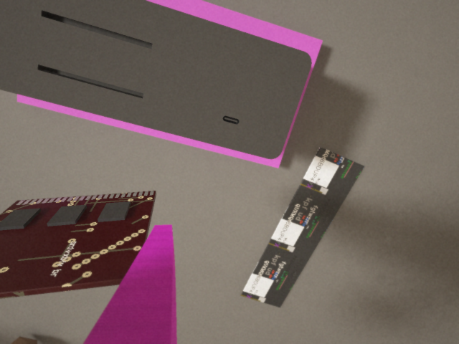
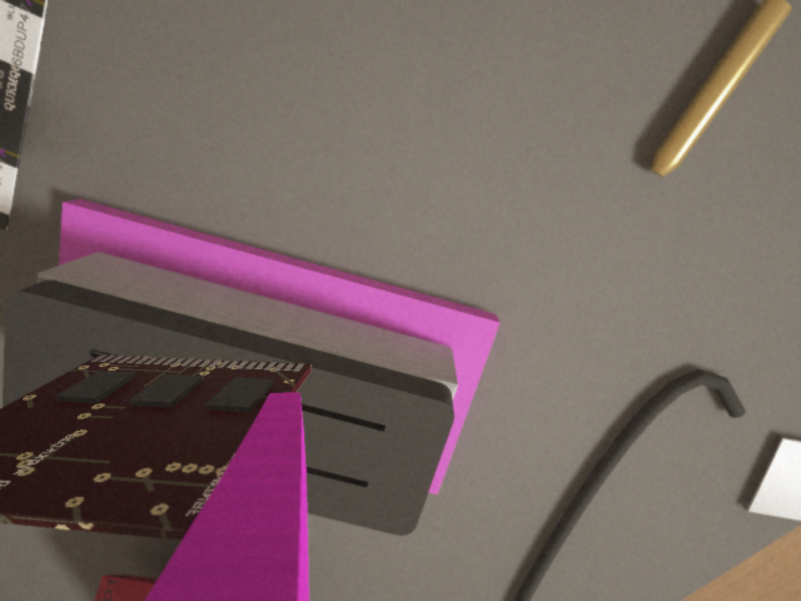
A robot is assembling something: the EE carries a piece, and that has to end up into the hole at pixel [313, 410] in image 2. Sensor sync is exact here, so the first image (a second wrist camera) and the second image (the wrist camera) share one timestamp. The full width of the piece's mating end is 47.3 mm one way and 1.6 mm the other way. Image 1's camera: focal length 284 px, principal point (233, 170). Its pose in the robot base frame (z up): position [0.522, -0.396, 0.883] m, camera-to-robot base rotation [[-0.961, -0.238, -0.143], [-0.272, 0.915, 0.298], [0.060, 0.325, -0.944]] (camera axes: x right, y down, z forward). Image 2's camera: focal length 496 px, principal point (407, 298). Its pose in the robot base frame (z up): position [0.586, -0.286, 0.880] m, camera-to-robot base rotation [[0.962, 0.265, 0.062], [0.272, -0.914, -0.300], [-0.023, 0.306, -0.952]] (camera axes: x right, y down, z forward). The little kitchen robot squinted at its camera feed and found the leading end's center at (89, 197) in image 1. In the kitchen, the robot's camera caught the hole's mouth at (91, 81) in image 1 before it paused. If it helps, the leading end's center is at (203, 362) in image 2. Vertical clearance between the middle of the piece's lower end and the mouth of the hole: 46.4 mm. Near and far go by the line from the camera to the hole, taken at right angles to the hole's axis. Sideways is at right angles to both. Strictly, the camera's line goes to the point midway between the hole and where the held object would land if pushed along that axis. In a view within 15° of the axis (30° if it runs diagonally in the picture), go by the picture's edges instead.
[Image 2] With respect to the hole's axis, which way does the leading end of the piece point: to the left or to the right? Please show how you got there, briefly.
Leading end at (203, 362)
30 mm back along its center line: (103, 440)
If it were straight, that would be at (123, 445)
The difference has a component of 20.4 px to the left
At about 6.77 px/mm, that's 20.4 / 6.77 = 3.0 mm
Its rear end leans asin(3.0 / 30) = 6° that way, so its leading end points to the right
Answer: right
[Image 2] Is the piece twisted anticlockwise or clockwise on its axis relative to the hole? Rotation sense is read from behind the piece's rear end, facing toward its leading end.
anticlockwise
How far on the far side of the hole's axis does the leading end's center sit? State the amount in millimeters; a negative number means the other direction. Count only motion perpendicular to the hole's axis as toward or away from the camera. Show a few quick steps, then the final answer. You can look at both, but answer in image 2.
Image 2: leading end at (203, 362), hole at (313, 410)
Image 1: leading end at (89, 197), hole at (91, 81)
Let g be the gap along the axis, d the offset away from image 2's camera, and s the offset to the right in image 2
s ≈ -30.1 mm
In image 2 it looks -1.7 mm out along the axis: 0.54 g + 0.83 d + 0.14 s = -1.7
In image 1 it looks 9.2 mm out along the axis: 0.38 g - 0.54 d + 0.75 s = 9.2
Solving: g = 45.7 mm, d = -26.7 mm
Answer: -26.7
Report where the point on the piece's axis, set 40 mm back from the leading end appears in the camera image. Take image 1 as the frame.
(37, 270)
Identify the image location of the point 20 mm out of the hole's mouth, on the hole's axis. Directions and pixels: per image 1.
(71, 83)
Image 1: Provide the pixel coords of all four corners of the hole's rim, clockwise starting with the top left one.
(37, 64), (143, 93), (142, 98), (37, 69)
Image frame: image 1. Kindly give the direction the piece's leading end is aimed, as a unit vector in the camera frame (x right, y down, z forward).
[-0.16, -0.35, 0.92]
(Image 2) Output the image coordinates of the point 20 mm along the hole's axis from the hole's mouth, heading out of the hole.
(299, 446)
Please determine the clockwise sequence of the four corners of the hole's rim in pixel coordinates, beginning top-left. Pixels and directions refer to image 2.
(241, 388), (386, 425), (384, 431), (239, 394)
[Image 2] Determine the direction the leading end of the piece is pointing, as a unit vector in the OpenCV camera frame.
[0.12, -0.28, 0.95]
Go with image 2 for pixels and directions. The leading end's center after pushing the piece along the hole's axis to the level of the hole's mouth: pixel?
(267, 295)
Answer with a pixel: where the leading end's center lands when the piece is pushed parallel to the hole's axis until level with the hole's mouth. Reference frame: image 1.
(126, 160)
